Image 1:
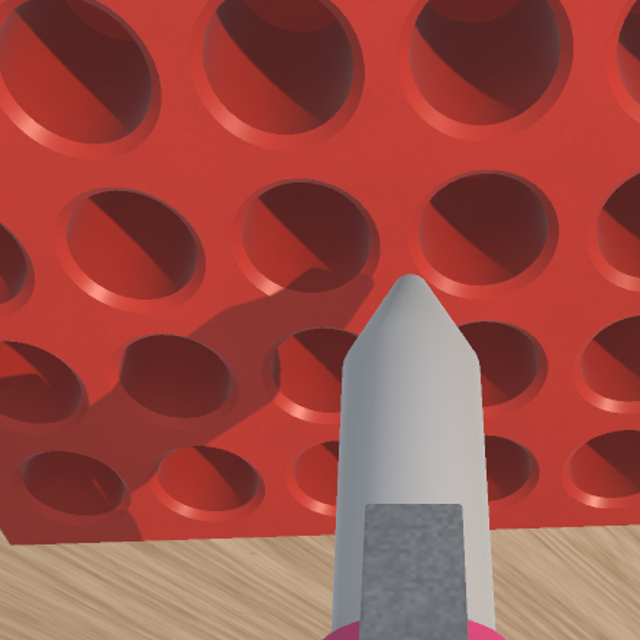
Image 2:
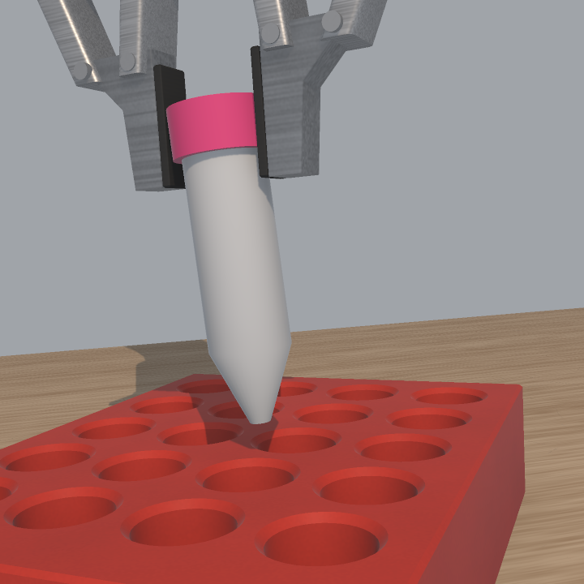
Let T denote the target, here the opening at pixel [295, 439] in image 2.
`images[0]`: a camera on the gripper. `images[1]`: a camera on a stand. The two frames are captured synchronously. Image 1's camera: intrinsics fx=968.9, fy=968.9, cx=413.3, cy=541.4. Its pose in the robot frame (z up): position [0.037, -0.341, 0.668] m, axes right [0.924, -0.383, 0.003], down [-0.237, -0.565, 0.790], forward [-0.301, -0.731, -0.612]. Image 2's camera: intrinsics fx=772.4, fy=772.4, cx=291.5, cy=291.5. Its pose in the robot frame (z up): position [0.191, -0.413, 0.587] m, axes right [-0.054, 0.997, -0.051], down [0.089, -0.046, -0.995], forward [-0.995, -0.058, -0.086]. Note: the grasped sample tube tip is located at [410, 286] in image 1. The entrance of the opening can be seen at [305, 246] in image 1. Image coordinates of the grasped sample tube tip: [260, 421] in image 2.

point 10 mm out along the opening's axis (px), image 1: [301, 283]
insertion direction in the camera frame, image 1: [0.00, -0.79, 0.61]
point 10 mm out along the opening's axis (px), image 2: [294, 404]
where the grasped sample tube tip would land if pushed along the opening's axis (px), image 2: [262, 458]
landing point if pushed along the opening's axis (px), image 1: [410, 251]

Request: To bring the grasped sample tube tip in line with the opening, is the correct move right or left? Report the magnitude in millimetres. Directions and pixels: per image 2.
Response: right, 9 mm

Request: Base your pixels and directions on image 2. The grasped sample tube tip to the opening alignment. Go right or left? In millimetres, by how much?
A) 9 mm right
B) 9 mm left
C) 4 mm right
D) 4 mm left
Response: A

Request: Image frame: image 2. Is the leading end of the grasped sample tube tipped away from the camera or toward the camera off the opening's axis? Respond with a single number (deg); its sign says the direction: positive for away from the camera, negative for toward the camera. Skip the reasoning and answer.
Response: -2

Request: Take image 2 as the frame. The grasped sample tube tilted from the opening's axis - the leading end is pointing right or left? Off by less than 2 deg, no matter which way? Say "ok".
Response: right

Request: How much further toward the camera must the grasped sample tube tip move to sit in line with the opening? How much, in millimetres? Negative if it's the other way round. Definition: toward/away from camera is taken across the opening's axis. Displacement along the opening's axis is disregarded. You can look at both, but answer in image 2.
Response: -15

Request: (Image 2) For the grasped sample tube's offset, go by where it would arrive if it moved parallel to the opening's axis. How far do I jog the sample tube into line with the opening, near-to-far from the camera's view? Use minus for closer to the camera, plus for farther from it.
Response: +15 mm

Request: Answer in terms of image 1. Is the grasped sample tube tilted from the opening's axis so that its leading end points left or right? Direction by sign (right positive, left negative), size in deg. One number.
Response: -1

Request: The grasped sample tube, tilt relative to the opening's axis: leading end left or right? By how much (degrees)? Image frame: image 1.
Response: left, 1 deg
